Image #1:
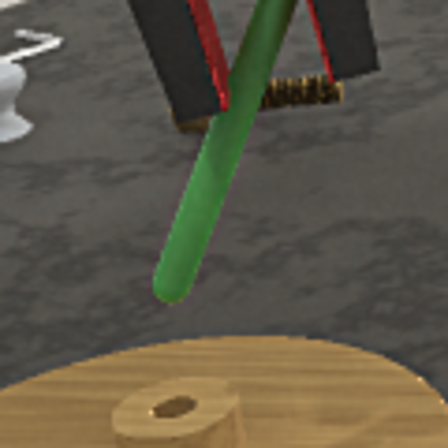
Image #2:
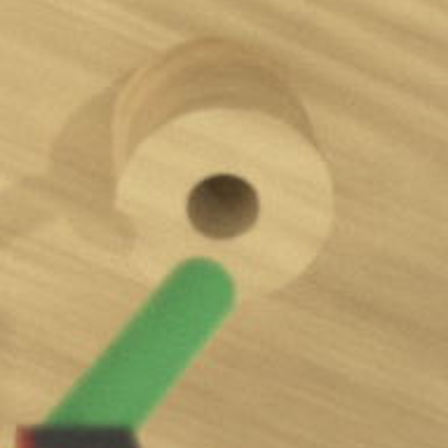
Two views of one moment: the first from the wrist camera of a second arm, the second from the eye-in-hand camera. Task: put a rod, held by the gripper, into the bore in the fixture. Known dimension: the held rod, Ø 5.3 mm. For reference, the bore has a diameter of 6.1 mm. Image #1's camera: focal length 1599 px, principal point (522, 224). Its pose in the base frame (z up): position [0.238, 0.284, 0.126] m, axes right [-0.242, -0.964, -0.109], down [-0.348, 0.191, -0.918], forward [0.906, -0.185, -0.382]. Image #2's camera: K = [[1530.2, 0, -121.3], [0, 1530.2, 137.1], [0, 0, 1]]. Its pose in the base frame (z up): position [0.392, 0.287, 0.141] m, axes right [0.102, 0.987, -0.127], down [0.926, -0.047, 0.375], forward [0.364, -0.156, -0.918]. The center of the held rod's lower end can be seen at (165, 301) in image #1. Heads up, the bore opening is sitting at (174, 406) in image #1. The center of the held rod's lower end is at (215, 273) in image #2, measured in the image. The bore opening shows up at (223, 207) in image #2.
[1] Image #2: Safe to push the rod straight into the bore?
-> No. Swing the rod's back end 32 deg right and 7 deg closer to the camera, pivoting on its tip. Shift the rod 1.5 mm right and 3.1 mm farther from the camera. Then slide it straight in.
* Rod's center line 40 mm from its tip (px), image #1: (267, 27)
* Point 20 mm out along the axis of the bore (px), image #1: (147, 279)
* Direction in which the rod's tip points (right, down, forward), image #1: [-0.36, 0.93, 0.07]
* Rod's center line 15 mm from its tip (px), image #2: (113, 397)
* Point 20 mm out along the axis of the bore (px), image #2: (245, 323)
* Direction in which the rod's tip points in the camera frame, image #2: [0.59, -0.50, 0.63]
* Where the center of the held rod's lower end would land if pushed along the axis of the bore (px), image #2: (199, 177)
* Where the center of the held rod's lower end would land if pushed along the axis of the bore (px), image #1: (189, 413)

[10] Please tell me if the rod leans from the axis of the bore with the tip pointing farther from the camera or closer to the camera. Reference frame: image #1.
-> Closer
